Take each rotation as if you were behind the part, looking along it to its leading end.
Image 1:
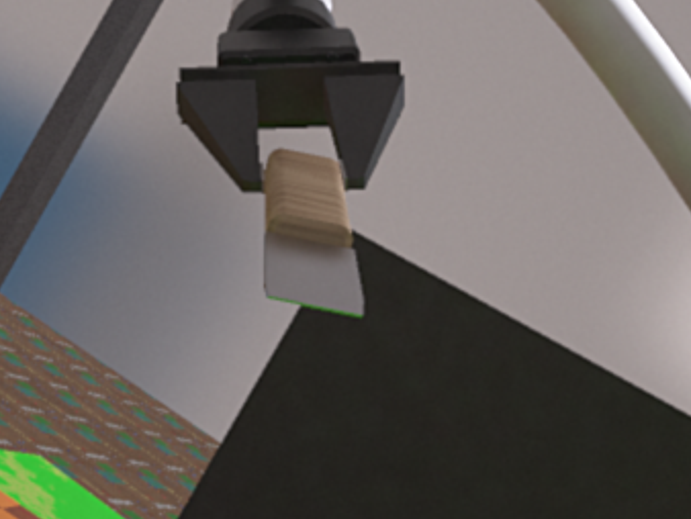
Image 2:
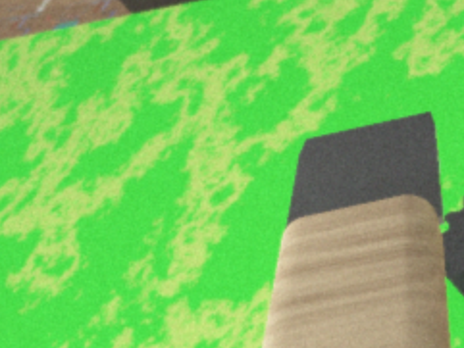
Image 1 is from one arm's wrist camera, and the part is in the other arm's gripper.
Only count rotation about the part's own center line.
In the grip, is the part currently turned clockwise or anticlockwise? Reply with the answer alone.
anticlockwise
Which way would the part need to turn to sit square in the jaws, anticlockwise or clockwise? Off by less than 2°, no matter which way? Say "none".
clockwise
